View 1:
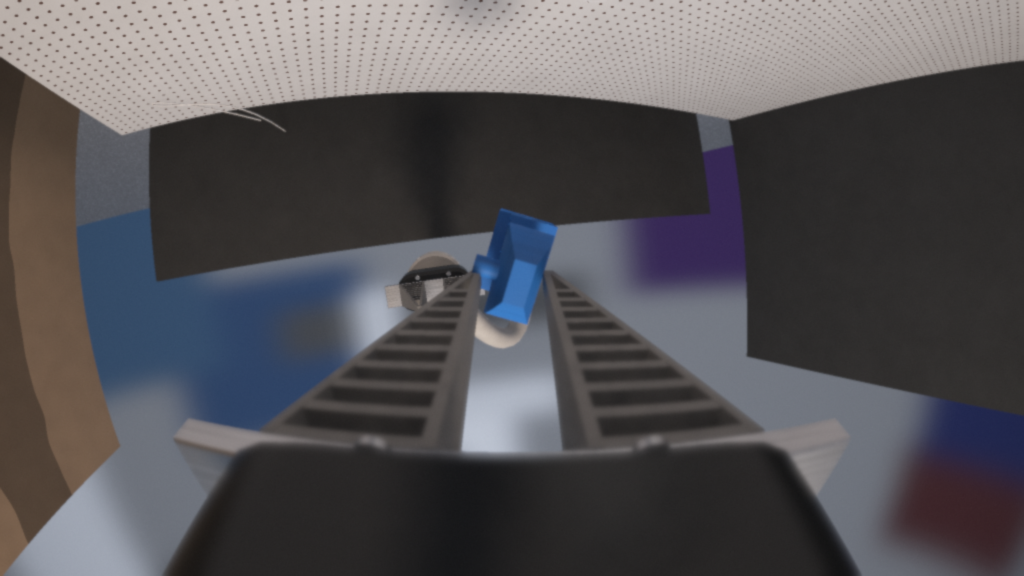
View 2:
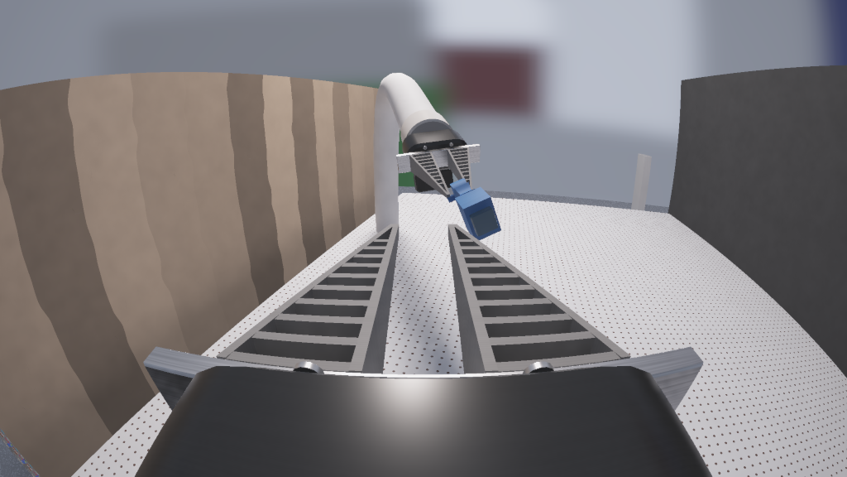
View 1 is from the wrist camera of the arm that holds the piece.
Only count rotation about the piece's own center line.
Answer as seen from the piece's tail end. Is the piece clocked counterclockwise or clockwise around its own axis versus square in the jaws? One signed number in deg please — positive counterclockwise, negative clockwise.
-16

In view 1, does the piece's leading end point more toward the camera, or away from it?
Away
